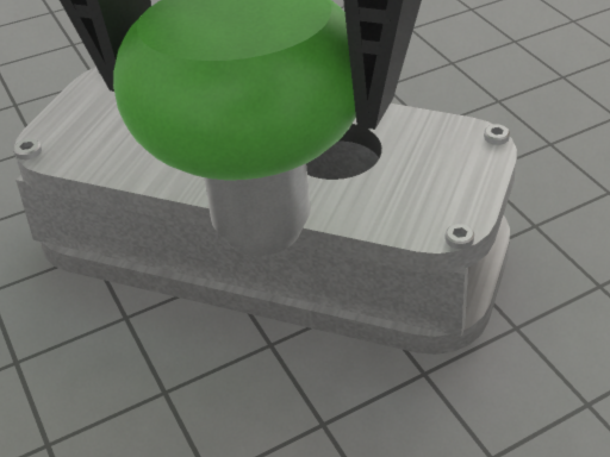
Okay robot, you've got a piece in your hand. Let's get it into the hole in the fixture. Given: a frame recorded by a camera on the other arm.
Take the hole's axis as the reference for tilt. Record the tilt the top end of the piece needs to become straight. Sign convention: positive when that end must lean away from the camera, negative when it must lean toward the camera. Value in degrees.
-5°
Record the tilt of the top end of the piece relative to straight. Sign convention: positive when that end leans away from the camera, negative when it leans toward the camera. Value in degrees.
5°
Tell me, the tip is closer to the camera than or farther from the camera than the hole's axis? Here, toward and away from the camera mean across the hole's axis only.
closer
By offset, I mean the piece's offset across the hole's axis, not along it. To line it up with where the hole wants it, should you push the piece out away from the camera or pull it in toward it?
Push out
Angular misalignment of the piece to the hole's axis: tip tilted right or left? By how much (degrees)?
right, 1 deg
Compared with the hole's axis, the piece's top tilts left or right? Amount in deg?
left, 1 deg
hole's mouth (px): (335, 149)
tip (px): (263, 233)
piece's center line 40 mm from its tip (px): (237, 35)
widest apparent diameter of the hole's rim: 94 px
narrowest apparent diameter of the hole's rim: 57 px
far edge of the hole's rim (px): (331, 122)
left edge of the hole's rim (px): (288, 153)
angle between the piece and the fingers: 2 deg
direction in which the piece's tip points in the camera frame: [0.04, 0.87, 0.50]
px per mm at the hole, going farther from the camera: 3.0
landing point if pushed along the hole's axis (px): (265, 249)
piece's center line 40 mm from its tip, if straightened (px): (243, 46)
